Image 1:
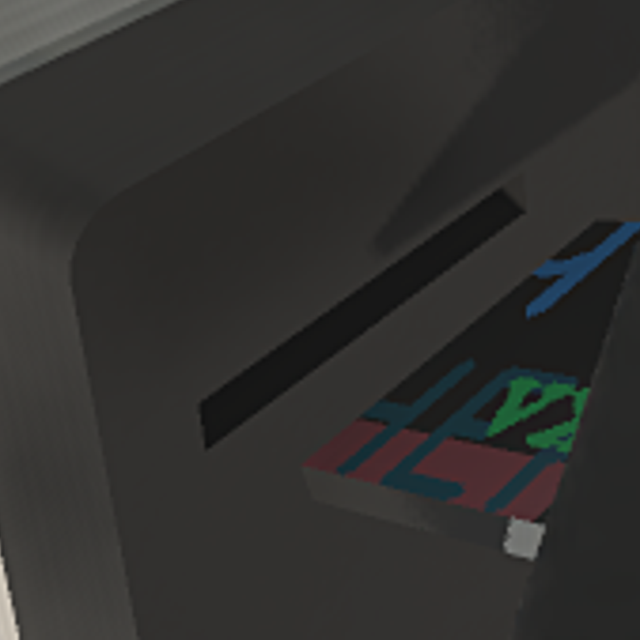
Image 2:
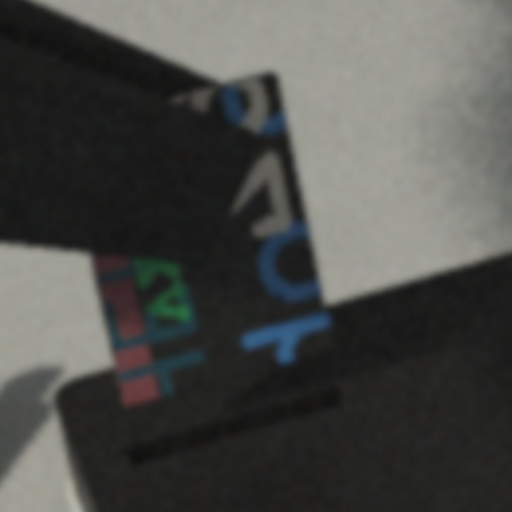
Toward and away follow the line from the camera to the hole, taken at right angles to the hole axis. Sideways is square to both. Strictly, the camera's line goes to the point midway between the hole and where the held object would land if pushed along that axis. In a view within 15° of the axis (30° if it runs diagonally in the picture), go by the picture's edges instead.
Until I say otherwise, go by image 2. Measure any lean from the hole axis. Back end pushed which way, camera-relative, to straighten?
Toward the camera.
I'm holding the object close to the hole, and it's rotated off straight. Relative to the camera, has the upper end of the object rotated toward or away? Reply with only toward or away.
away
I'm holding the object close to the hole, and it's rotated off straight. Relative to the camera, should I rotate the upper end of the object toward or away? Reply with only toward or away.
toward
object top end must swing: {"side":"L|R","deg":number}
{"side":"R","deg":2.1}
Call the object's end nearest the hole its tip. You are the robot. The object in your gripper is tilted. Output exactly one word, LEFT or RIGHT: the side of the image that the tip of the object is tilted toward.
RIGHT
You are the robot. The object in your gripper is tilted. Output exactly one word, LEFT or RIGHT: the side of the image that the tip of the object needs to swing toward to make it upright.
LEFT
